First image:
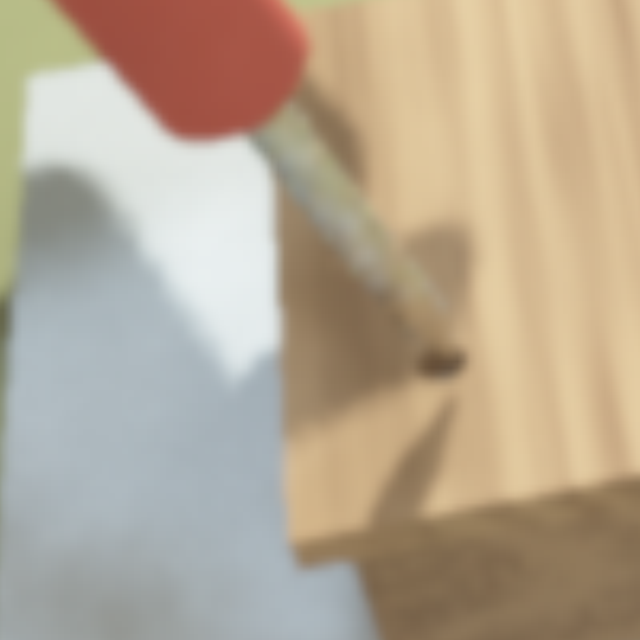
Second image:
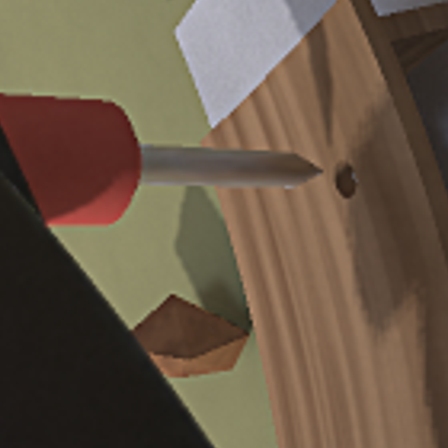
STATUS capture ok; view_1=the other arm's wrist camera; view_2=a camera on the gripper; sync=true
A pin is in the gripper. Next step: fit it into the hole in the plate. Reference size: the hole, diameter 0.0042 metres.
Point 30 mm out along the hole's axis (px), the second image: (127, 241)
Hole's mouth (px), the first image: (441, 362)
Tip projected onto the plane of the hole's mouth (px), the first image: (460, 374)

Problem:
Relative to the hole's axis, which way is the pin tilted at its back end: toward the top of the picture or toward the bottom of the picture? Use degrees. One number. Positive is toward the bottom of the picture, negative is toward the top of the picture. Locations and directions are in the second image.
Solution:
-10
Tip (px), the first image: (455, 356)
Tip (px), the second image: (321, 171)

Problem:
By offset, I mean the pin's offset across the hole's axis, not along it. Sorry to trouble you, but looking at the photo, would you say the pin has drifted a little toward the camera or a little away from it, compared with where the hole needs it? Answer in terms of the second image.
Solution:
away

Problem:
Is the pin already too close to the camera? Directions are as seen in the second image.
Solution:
No
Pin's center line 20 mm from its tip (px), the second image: (202, 166)
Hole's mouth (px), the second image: (344, 179)

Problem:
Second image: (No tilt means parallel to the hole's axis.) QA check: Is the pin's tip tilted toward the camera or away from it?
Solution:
The tip is tilted 14° away from the camera.

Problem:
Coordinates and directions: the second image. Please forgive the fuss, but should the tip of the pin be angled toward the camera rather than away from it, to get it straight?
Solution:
Yes
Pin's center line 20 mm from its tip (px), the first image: (328, 197)
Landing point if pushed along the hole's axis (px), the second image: (333, 167)

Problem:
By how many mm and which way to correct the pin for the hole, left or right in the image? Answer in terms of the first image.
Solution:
1 mm left

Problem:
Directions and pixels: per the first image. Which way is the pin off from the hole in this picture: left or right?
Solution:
right

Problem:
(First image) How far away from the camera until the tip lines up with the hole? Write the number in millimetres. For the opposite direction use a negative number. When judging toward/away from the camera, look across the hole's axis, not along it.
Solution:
2

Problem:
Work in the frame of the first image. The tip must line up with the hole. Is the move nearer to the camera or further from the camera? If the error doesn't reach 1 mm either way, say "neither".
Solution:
Further

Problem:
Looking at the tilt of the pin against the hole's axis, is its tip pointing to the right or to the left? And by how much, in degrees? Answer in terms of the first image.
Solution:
16° right

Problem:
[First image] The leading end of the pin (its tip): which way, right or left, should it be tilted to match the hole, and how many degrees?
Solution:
Left, 16°
